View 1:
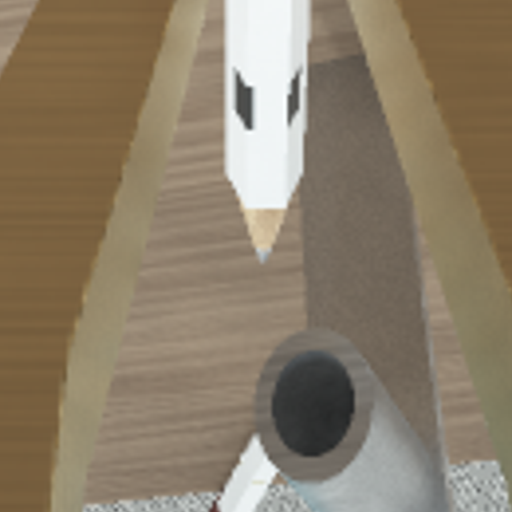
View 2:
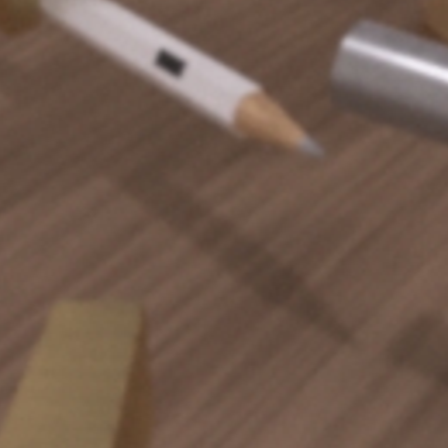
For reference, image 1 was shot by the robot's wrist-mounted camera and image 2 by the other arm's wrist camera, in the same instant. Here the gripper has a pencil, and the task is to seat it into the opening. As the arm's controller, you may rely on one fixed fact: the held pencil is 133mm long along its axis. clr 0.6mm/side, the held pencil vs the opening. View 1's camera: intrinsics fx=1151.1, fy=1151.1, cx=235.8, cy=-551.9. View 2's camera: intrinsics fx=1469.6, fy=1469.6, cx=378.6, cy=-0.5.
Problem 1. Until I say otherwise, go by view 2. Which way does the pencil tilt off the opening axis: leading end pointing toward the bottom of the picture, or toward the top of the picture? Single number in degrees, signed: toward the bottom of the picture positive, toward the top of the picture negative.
+8
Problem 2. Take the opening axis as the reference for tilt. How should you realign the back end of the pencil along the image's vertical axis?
Tilt it down
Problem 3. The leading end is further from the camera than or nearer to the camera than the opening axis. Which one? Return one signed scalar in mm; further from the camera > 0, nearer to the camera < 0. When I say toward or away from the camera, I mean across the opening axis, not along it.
+5.3
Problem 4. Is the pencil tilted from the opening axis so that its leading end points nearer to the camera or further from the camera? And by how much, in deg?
Nearer, 19 deg
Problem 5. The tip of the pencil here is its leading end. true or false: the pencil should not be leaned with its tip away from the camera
false
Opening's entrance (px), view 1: (312, 402)
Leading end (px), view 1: (263, 258)
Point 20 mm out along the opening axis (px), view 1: (263, 338)
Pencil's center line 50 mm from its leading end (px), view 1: (267, 31)
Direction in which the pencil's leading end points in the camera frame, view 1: [0.00, 0.89, 0.46]
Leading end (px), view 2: (322, 155)
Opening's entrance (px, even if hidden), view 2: (352, 64)
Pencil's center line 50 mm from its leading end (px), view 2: (158, 57)
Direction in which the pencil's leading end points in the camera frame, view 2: [0.70, 0.33, -0.64]
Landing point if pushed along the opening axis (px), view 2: (330, 158)
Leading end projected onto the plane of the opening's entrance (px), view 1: (267, 264)
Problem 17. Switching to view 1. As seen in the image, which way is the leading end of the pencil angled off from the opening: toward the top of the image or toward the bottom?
bottom
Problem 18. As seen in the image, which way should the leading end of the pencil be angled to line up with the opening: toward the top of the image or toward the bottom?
top
